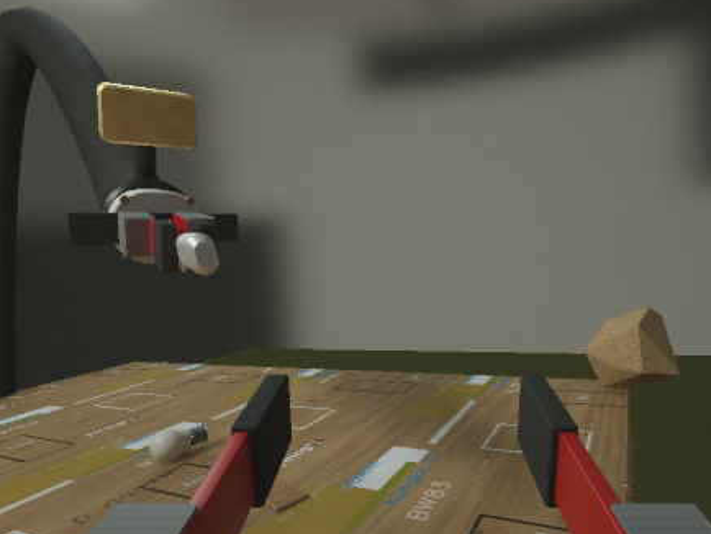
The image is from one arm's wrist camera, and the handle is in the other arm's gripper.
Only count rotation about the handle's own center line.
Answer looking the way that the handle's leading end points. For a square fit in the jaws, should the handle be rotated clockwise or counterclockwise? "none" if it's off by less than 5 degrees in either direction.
Counterclockwise
